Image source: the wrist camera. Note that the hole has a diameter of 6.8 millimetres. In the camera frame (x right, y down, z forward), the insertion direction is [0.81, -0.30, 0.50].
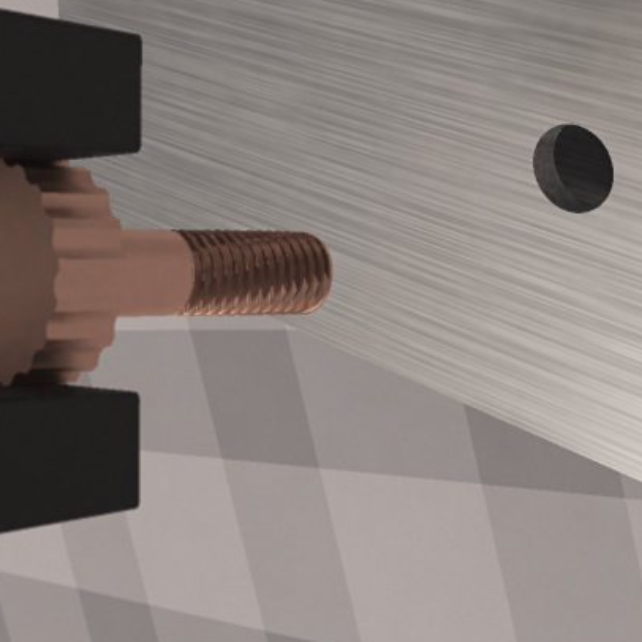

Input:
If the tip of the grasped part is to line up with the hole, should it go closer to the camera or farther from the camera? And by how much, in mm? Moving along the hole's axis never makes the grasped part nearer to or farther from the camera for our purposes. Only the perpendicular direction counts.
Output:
7.7 mm closer
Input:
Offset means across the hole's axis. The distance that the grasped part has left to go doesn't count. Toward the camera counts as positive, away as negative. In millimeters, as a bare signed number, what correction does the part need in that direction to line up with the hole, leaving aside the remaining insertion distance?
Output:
7.7
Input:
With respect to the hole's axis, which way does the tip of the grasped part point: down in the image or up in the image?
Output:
Down
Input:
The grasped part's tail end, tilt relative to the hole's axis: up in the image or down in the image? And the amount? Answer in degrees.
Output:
16 degrees up
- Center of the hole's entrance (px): (572, 168)
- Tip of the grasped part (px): (305, 272)
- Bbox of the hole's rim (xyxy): [532, 124, 613, 213]
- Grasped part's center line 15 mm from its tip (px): (139, 272)
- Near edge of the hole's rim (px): (609, 153)
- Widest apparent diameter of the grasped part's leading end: 81 px
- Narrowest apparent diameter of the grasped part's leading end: 57 px
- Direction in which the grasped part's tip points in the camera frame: [0.85, -0.02, 0.52]
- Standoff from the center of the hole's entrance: 20.7 mm
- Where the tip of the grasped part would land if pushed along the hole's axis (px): (492, 196)
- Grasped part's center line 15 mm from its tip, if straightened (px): (147, 337)
